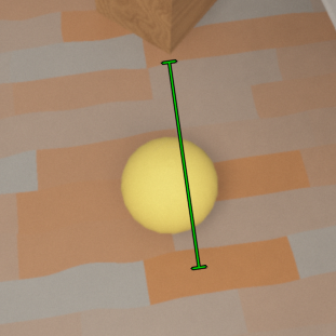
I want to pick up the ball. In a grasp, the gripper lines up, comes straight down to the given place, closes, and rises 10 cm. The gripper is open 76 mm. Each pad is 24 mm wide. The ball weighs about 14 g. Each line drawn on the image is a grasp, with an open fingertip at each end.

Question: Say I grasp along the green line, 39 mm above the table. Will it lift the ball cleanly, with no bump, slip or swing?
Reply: No
